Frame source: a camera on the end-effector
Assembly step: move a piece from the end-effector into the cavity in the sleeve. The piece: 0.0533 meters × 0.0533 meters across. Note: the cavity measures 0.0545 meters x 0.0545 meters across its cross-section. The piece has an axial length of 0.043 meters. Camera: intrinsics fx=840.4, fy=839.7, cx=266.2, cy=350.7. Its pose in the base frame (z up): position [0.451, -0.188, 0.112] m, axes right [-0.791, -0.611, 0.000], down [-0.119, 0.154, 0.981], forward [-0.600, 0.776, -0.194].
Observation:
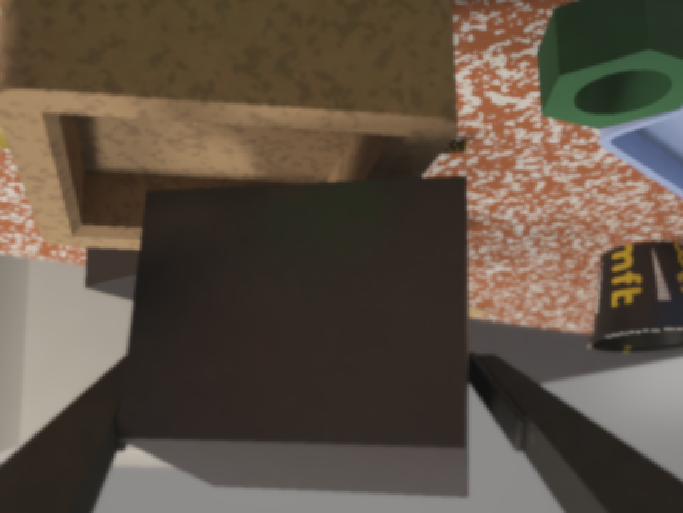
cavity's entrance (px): (216, 194)
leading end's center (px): (326, 248)
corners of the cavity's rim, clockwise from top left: (55, 118), (397, 141), (326, 245), (81, 234)
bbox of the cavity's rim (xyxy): [55, 118, 397, 245]
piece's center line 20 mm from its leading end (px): (320, 347)
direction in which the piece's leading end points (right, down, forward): [0.07, -0.96, 0.28]
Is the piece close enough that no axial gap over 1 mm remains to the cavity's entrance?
no
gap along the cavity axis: 9.7 mm
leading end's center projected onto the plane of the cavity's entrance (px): (325, 201)
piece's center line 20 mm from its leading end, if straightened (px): (327, 350)
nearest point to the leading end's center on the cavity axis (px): (216, 242)
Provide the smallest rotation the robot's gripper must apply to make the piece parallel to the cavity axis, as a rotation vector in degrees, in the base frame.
[-2, -6, 0]
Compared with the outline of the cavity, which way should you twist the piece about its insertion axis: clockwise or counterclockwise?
Twist it clockwise.
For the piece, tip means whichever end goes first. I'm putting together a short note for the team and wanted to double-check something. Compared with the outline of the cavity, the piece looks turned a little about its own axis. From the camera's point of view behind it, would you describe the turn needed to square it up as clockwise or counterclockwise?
Clockwise
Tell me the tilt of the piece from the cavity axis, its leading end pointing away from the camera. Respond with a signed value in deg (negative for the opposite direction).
5.3
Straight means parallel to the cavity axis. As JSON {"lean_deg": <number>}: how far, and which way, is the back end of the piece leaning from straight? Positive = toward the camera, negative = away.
{"lean_deg": 5.3}
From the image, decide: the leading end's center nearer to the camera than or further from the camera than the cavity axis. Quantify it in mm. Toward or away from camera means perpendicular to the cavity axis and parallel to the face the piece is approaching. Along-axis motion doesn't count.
further, 3.7 mm
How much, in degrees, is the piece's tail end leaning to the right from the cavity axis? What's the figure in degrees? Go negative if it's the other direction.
-4.1
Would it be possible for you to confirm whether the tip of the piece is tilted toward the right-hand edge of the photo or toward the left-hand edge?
It is tilted toward the right-hand edge.
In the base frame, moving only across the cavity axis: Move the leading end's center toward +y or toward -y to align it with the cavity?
+y
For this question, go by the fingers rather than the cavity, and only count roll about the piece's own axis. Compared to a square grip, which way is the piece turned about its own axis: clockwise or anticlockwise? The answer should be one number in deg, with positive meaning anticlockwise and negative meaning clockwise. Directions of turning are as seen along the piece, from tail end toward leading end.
13.3
